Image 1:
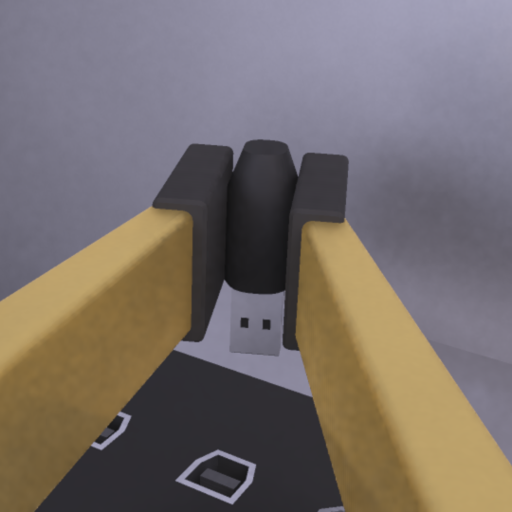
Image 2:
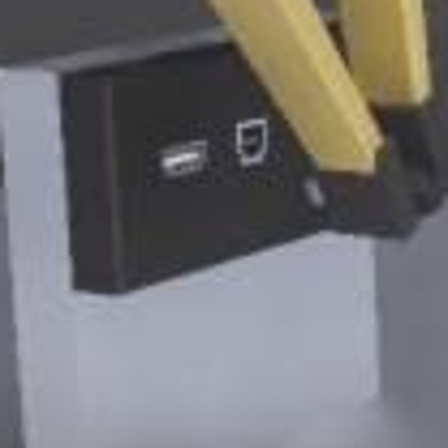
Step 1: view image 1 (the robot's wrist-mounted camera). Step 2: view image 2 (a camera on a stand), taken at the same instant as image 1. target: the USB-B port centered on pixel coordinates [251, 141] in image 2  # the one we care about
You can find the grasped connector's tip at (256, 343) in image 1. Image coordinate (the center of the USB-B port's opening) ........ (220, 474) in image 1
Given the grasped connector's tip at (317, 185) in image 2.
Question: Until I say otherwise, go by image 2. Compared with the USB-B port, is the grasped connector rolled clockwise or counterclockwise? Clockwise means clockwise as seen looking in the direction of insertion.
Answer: Counterclockwise

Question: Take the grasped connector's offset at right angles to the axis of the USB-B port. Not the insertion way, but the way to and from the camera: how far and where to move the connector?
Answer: 2 mm closer to the camera

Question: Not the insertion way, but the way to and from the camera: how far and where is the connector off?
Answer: 2 mm too far from the camera

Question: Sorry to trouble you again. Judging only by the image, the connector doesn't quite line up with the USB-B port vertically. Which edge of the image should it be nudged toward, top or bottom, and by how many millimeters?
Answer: Top, 9 mm
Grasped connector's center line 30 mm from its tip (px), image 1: (264, 171)
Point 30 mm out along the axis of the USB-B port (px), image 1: (225, 310)
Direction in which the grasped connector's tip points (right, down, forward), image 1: [-0.06, 0.94, 0.33]
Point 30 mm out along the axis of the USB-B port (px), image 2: (351, 149)
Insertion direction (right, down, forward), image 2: [-0.78, -0.10, 0.61]
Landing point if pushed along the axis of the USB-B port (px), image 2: (252, 180)
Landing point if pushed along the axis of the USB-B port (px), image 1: (252, 443)
